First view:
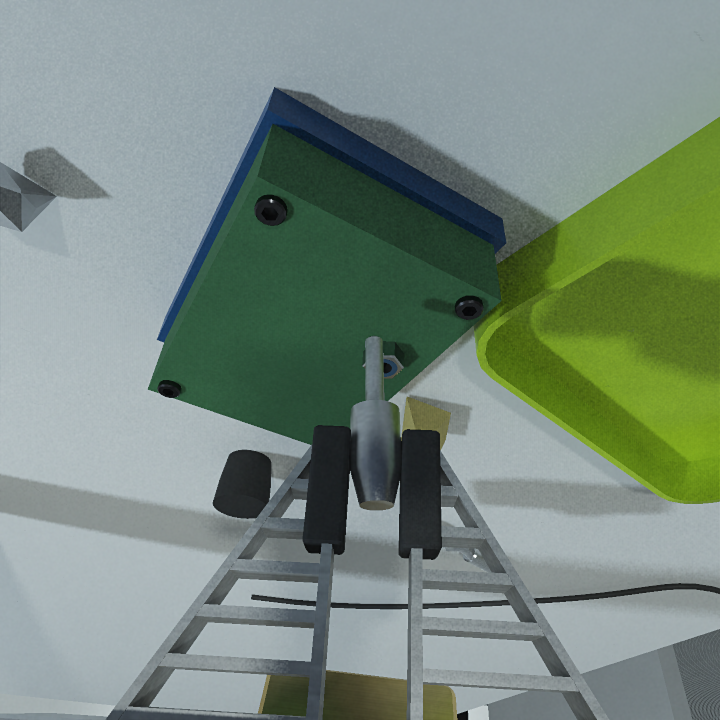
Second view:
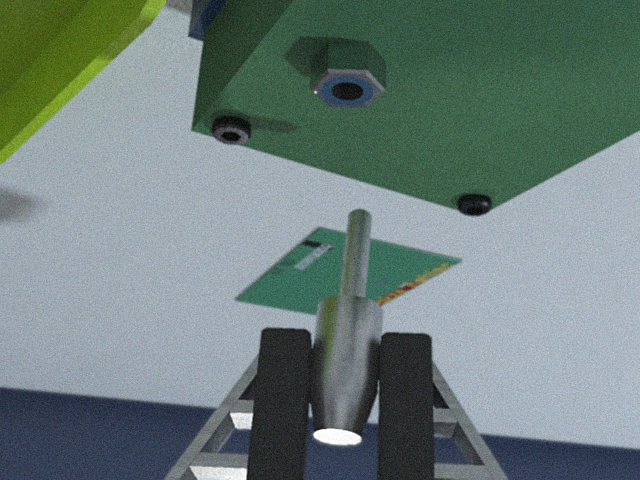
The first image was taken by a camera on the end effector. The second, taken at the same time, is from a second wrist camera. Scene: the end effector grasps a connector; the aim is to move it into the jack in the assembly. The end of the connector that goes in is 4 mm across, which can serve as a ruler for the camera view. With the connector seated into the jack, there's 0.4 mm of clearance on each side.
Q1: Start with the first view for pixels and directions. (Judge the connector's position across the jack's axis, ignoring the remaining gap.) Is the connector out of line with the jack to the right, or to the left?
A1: left

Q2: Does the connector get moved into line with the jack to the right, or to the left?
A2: right

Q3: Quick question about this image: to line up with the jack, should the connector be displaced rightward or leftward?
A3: It should be displaced rightward.

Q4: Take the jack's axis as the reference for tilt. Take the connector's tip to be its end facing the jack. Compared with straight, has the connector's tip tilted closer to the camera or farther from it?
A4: Closer to the camera.

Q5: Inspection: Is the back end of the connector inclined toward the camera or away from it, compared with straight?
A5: The back end is inclined 8.3° away from the camera.

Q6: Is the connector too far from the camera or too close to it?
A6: Too close to the camera, by 22.1 mm.

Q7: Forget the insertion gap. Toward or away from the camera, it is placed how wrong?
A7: Too much toward the camera

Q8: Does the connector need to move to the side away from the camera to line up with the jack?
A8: Yes

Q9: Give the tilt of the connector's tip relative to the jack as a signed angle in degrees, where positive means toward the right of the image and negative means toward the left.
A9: -3.2°

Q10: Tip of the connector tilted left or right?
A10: Left

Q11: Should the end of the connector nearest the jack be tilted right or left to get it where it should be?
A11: right
